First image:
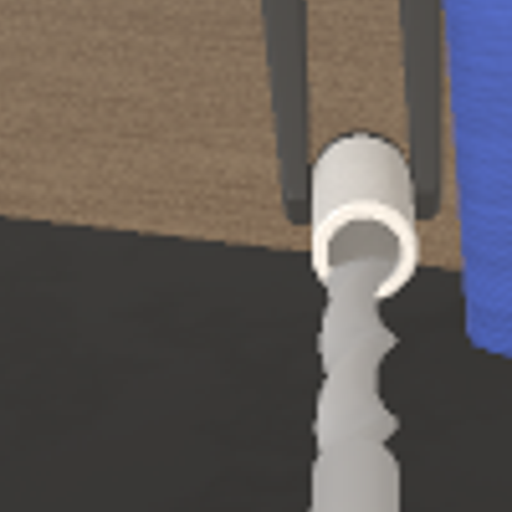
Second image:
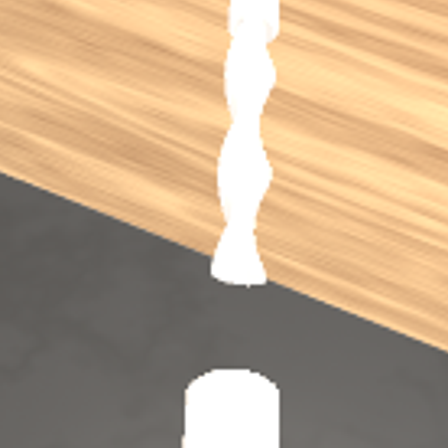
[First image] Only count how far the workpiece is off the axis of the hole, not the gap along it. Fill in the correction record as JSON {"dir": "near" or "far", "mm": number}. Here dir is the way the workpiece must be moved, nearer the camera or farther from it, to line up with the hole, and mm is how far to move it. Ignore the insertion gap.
{"dir": "far", "mm": 4}
